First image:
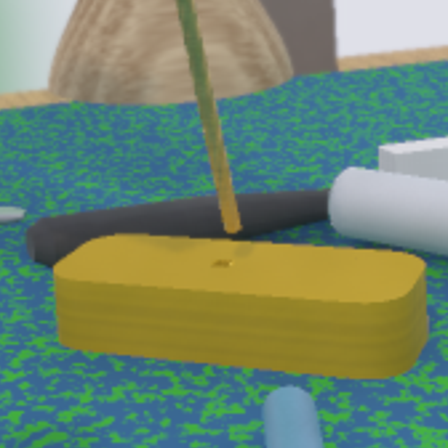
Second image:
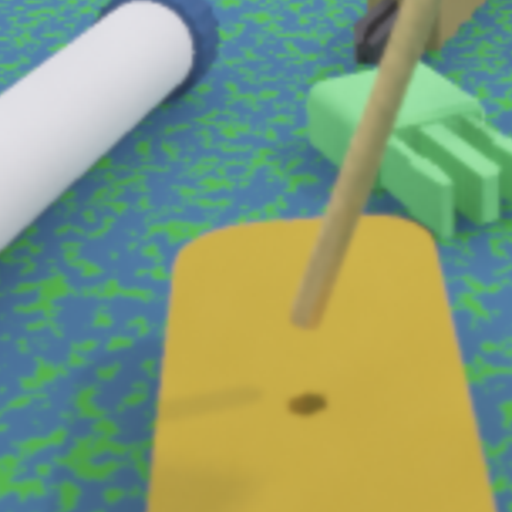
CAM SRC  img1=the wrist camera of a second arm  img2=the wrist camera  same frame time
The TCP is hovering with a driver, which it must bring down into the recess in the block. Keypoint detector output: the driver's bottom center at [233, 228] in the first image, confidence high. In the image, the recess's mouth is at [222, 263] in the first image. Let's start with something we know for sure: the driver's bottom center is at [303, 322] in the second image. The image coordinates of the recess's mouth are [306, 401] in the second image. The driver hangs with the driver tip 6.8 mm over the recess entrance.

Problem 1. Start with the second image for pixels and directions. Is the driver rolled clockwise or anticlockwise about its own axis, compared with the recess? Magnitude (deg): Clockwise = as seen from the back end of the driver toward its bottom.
Unclear from this view: probably between 30 deg clockwise and 9 deg anticlockwise. I'd look again from closer, or from another side.
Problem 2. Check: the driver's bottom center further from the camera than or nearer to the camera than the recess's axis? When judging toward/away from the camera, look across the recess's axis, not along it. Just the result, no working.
further
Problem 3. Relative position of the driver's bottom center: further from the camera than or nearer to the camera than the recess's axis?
further
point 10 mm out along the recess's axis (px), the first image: [219, 211]
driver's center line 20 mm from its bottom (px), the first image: [213, 138]
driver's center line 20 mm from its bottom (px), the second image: [373, 132]
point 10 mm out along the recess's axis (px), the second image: [305, 304]
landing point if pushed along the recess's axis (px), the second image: [304, 387]
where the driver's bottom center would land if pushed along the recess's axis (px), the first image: [235, 263]
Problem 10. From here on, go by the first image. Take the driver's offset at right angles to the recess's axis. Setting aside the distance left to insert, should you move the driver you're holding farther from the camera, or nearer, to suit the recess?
Farther
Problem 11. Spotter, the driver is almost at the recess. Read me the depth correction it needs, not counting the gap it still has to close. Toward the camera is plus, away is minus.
-1 mm
